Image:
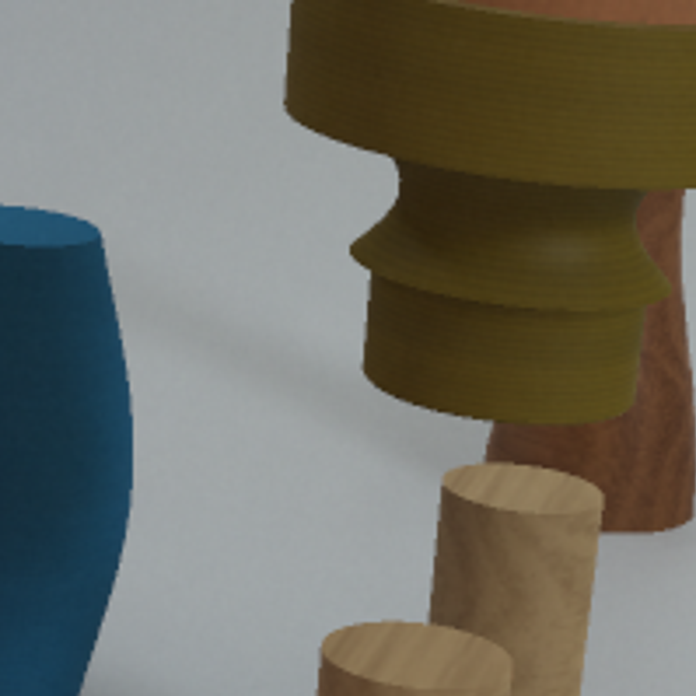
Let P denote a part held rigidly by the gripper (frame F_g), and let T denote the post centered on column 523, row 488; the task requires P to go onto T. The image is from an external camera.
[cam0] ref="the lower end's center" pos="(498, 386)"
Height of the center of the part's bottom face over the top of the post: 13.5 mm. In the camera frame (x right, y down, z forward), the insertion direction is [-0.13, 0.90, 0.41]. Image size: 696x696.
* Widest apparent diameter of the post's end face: 162 px
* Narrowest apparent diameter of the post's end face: 47 px
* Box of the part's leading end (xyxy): [362, 348, 634, 426]
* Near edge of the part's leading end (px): (494, 423)
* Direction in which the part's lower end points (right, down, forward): [-0.13, 0.90, 0.41]
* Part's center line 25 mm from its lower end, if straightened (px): (531, 72)
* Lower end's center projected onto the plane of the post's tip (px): (482, 545)
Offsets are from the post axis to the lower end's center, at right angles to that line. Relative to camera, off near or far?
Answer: Near
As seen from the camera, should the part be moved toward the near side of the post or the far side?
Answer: far
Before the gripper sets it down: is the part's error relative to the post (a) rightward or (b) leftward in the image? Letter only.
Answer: b
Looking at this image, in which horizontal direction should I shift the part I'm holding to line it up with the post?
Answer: To the right.
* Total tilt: 0°
